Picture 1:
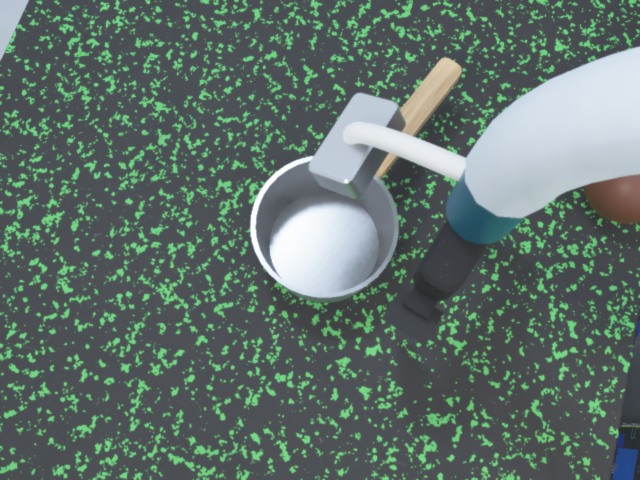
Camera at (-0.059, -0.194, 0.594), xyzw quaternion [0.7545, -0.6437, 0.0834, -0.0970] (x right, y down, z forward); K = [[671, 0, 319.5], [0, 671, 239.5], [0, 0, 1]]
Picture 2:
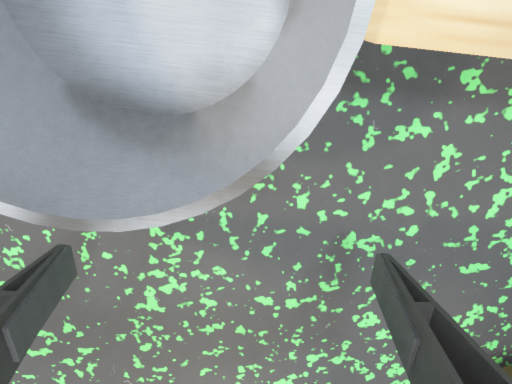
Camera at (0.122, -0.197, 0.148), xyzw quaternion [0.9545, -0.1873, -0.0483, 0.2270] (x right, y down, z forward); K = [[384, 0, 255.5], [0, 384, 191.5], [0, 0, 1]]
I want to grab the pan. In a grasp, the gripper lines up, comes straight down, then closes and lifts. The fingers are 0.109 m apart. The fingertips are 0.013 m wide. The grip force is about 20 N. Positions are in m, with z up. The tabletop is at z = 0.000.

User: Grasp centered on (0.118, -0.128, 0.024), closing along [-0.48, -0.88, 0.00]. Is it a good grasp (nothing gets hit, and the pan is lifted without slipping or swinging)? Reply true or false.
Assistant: true
